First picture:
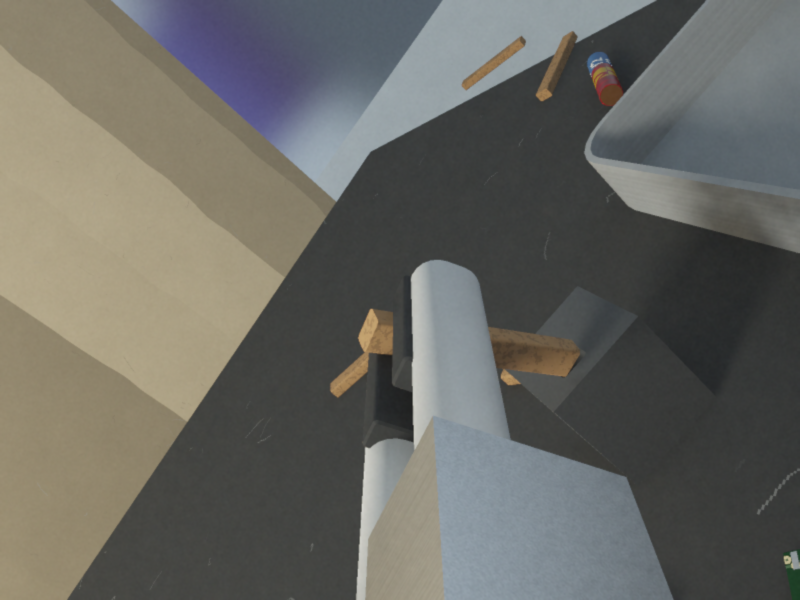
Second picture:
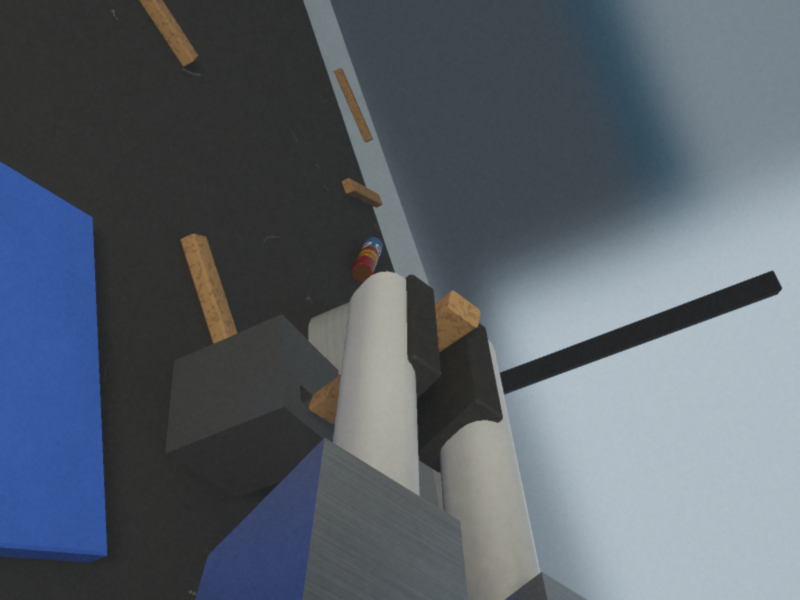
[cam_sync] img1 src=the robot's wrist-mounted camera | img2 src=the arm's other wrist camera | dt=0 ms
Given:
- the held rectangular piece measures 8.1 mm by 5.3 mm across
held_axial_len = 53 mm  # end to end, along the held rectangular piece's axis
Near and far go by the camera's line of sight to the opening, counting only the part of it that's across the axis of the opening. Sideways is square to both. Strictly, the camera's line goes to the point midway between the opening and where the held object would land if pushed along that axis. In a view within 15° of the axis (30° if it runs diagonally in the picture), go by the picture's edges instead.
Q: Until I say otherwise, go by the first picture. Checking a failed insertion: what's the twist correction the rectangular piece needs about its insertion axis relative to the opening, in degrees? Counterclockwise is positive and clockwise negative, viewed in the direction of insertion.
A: 16°

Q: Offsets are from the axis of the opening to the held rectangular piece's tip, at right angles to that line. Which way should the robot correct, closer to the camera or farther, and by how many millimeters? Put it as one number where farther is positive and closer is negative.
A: +4.2 mm

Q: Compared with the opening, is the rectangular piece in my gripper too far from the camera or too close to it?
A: It's too close to the camera.

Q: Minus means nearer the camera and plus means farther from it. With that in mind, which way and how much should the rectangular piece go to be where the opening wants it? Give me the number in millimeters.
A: +4.2 mm

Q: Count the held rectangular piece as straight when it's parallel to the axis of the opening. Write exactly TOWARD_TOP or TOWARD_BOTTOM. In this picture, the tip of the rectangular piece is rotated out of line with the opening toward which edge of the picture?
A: TOWARD_TOP

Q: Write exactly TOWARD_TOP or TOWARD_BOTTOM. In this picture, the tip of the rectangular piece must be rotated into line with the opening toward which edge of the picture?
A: TOWARD_BOTTOM
